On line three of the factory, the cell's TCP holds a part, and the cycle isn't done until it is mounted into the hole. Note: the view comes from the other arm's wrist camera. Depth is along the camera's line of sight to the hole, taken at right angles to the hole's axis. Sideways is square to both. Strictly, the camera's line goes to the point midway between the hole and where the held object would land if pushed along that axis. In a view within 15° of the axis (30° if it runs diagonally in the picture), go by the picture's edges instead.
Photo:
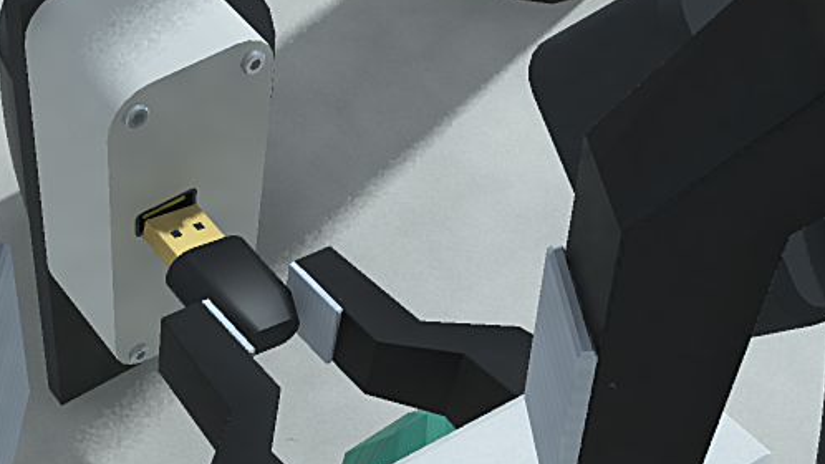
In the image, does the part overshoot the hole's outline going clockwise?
Yes.
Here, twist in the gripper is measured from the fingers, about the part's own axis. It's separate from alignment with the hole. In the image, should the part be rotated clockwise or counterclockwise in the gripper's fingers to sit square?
counterclockwise
